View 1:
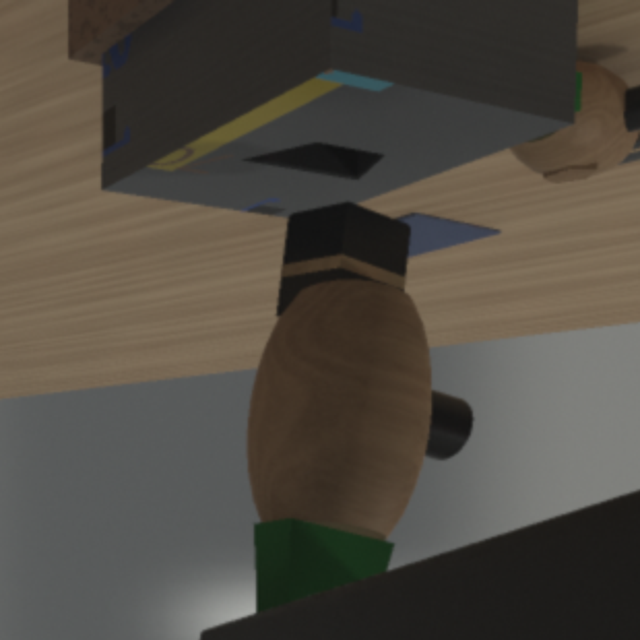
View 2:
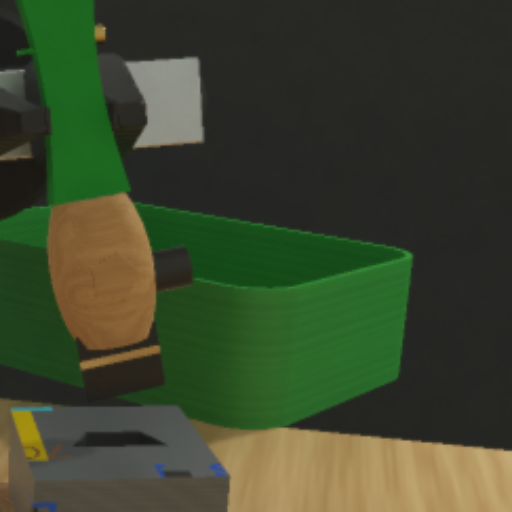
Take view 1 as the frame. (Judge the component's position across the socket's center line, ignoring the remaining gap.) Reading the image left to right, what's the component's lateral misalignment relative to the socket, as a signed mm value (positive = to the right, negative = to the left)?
+4 mm
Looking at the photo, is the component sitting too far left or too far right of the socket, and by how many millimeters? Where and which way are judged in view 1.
Too far right, 4 mm
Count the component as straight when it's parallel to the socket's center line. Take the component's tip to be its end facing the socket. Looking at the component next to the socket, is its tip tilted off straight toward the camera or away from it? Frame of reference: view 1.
Its tip is tilted off away from the camera.
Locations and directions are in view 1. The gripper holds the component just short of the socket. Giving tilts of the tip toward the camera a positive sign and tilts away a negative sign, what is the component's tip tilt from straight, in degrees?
-11°
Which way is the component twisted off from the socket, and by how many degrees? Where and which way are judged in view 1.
Counterclockwise, 4°
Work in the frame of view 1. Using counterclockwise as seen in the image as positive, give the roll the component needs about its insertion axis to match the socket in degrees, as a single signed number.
-4
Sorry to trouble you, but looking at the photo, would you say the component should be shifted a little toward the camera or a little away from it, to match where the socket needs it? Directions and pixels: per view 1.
away
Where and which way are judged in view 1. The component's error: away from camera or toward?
Toward the camera.
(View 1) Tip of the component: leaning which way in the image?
Right
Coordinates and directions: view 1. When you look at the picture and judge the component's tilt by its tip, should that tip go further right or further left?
The tip should go further left.
